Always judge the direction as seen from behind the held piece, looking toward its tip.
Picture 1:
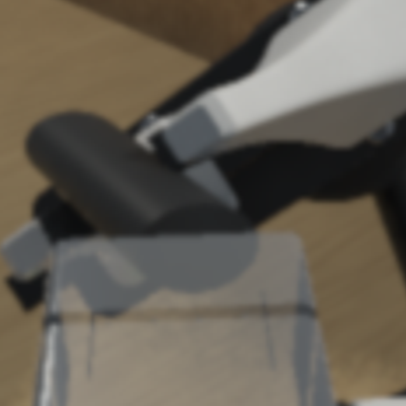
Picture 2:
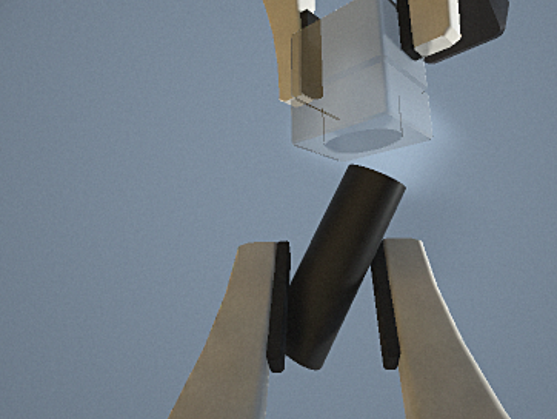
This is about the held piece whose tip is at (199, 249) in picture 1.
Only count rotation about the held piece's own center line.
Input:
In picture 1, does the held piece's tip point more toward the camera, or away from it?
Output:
Toward
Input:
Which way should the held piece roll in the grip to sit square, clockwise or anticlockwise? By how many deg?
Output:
Anticlockwise, 27°
